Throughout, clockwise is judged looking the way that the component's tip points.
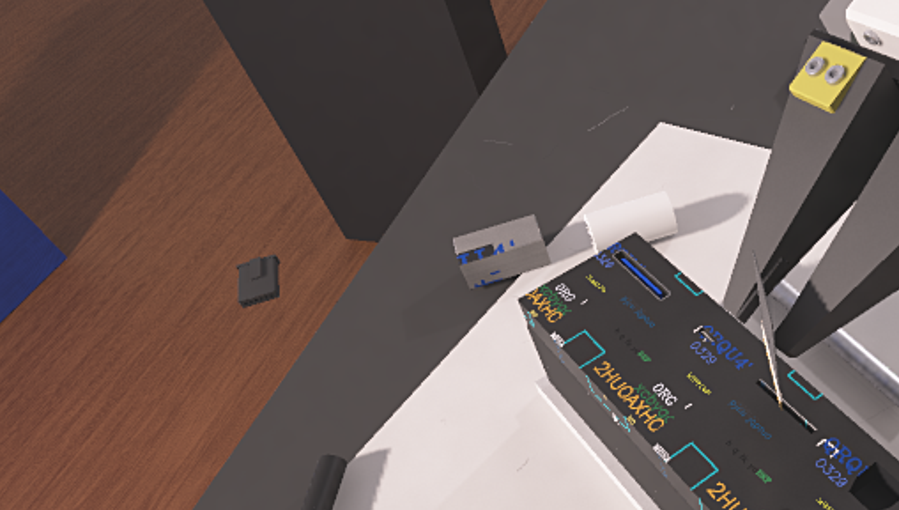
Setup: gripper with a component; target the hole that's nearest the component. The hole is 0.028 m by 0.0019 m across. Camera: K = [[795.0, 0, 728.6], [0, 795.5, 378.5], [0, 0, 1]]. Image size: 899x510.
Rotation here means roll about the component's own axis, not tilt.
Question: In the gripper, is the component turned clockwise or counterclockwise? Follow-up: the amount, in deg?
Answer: 31° clockwise
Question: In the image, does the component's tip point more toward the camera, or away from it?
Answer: Away
